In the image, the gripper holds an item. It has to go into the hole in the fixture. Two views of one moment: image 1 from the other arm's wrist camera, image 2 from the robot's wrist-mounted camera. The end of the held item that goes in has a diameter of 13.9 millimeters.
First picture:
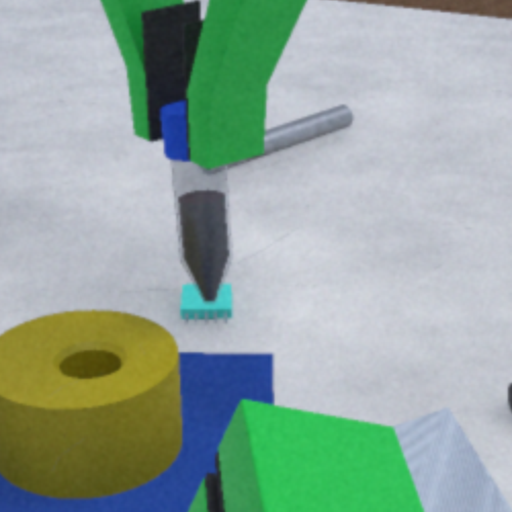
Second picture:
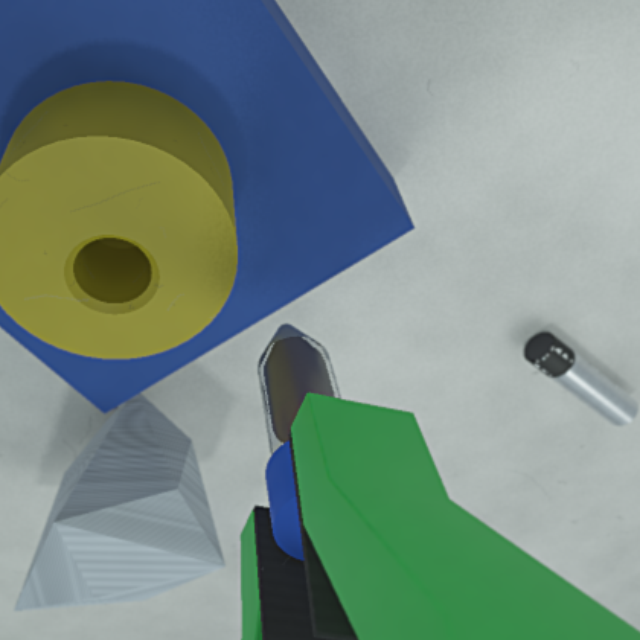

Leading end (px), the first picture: [210, 302]
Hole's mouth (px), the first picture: [90, 359]
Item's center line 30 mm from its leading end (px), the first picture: [201, 193]
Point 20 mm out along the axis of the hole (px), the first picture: [83, 288]
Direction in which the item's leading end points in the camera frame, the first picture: [0.11, 0.92, 0.38]
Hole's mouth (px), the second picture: [112, 276]
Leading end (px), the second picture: [285, 330]
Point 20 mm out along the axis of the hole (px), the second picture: [103, 338]
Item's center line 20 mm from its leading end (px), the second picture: [299, 391]
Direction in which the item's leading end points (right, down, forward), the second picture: [-0.03, -0.59, 0.81]
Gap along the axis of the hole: 5.4 mm
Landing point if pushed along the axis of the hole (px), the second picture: [283, 314]
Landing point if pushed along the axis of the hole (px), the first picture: [210, 320]

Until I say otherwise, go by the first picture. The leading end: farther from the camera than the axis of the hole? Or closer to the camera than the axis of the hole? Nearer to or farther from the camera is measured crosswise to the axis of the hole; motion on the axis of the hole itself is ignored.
Farther

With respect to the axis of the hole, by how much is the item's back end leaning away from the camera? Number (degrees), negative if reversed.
+4

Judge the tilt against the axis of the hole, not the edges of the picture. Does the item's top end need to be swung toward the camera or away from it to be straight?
The top end needs to be swung toward the camera.
